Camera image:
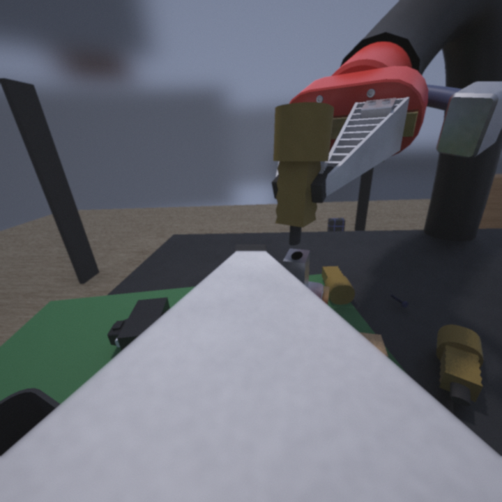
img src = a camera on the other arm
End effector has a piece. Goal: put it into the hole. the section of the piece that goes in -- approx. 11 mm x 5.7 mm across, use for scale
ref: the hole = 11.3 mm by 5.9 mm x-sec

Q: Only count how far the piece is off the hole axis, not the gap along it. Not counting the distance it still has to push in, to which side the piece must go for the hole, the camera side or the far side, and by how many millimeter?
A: To the camera side, 7.0 mm.
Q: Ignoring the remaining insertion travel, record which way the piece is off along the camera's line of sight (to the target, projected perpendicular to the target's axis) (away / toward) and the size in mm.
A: Away, 7.0 mm
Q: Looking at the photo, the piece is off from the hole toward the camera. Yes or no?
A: No
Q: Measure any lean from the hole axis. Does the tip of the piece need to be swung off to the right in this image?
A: Yes.
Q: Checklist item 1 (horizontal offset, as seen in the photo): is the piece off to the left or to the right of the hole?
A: Left
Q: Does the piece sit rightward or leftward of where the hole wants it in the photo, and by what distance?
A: Leftward, 1.4 mm
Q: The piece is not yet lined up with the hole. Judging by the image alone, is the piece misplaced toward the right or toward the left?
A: Toward the left
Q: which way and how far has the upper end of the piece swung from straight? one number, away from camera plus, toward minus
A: +4°
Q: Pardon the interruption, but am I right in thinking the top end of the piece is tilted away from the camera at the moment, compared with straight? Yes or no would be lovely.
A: Yes
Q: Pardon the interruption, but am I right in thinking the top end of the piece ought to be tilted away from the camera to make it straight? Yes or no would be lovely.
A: No
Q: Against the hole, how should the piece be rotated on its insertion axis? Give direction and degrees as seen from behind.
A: Anticlockwise 11°
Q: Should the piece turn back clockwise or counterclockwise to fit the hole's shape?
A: counterclockwise
